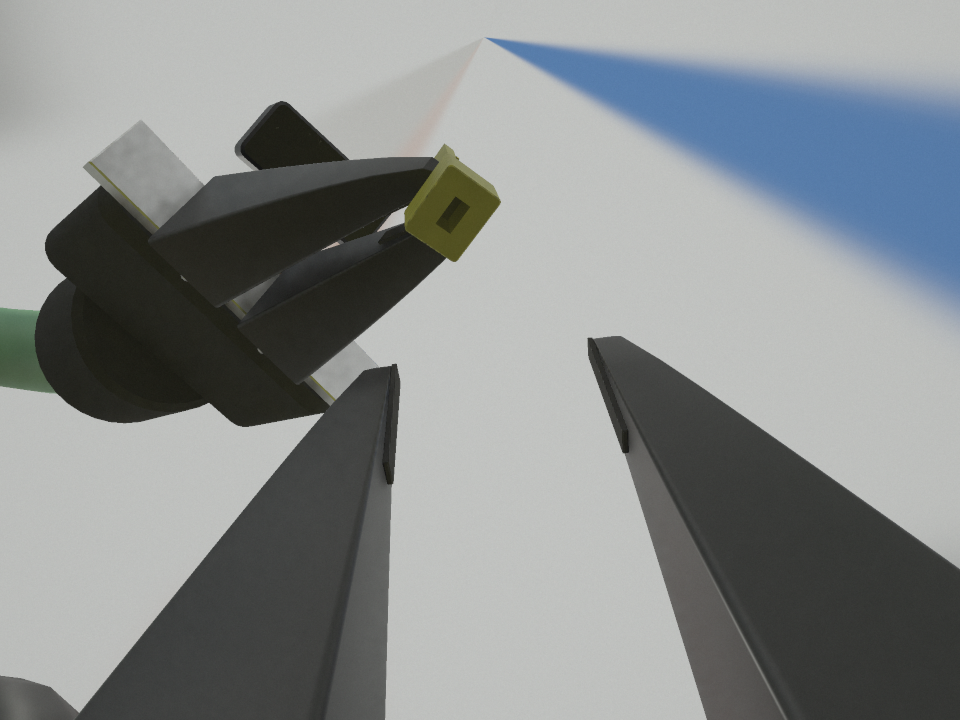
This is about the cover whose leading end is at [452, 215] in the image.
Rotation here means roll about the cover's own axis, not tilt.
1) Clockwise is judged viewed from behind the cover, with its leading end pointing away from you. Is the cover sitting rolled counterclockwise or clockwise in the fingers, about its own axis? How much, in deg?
17° clockwise

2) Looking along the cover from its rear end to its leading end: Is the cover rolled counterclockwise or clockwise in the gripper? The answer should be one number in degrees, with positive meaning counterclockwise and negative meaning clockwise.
-17

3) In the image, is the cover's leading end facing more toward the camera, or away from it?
Toward

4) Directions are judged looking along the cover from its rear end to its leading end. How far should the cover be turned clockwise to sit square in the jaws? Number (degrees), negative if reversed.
-17
